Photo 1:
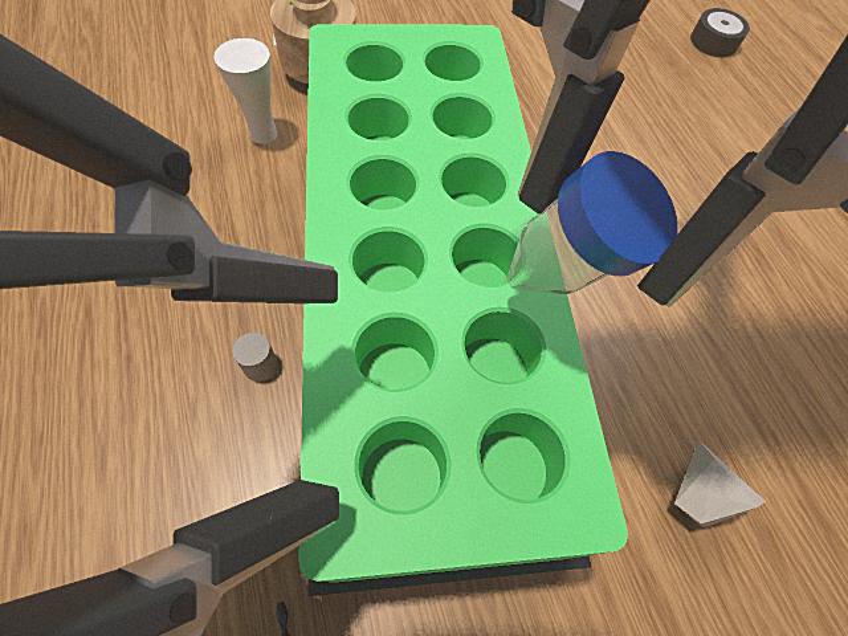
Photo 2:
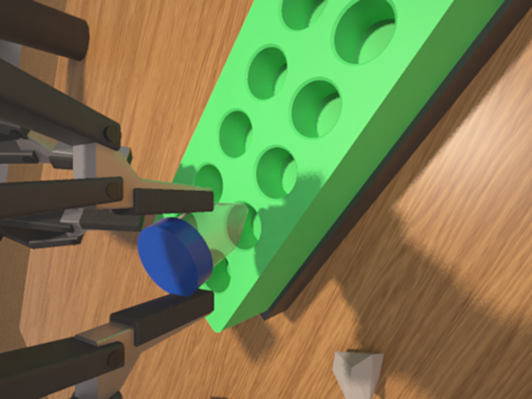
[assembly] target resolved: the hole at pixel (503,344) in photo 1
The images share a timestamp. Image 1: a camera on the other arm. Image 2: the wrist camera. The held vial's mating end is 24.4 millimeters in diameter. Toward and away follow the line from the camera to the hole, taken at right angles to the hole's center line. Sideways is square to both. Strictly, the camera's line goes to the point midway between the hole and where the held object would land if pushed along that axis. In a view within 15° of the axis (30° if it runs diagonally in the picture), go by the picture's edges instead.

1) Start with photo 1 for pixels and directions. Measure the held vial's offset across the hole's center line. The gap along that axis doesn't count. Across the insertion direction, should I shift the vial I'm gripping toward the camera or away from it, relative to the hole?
I should shift it toward the camera.

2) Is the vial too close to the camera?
No.

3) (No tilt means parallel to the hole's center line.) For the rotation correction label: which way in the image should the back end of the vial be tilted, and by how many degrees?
Left, 21°

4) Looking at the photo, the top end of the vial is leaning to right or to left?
right
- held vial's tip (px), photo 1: (515, 280)
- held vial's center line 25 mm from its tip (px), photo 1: (562, 249)
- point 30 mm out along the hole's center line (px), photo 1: (525, 299)
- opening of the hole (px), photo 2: (241, 226)
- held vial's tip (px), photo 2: (243, 209)
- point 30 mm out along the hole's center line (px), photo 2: (198, 231)
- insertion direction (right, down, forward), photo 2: [0.62, -0.03, 0.78]
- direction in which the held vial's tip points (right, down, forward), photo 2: [0.48, -0.37, 0.79]
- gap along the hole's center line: 13 mm
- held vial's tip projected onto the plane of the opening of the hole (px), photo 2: (260, 207)
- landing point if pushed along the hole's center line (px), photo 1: (507, 300)
